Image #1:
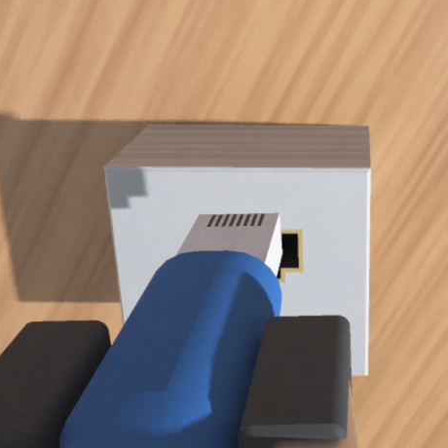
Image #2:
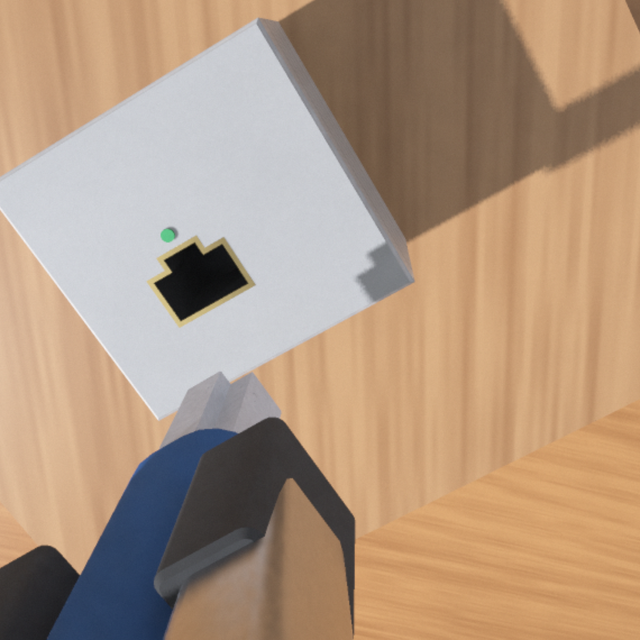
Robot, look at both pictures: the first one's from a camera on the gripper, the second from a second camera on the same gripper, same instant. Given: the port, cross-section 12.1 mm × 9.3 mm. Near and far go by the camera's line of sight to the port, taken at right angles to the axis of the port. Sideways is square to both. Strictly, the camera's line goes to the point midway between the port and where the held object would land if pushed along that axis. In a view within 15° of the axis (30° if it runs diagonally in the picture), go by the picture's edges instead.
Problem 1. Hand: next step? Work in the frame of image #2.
Move the grasped Ethernet connector 11.1 mm left and 7.0 mm towards the camera. Then slide it straight in.
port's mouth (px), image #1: [265, 250]
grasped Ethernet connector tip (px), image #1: [241, 233]
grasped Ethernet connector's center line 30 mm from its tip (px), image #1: [181, 384]
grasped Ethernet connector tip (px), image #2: [229, 412]
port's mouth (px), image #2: [201, 283]
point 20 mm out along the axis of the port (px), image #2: [163, 340]
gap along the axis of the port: 17.4 mm
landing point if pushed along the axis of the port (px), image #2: [250, 352]
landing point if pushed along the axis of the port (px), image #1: [260, 183]
